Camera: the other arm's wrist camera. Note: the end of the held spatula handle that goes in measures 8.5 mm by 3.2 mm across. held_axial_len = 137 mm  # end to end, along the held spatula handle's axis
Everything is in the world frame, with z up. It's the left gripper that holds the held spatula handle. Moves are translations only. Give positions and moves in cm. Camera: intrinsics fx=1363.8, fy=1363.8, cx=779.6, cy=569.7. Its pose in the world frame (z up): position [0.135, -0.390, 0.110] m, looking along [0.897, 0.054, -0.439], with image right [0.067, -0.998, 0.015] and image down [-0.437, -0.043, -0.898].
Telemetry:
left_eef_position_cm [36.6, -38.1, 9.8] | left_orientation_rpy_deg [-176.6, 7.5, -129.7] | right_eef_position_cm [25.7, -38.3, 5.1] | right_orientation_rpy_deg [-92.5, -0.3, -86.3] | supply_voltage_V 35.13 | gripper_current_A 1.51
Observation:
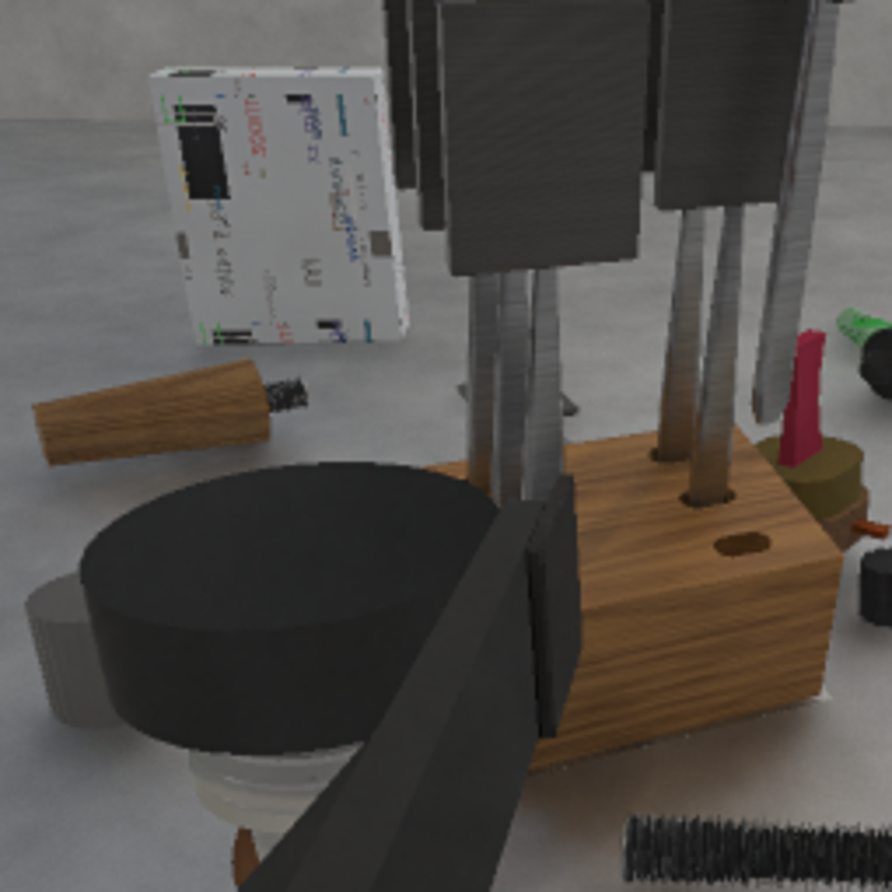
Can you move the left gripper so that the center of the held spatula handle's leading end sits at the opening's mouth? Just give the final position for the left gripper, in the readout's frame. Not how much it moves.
[37.0, -37.6, 7.1]
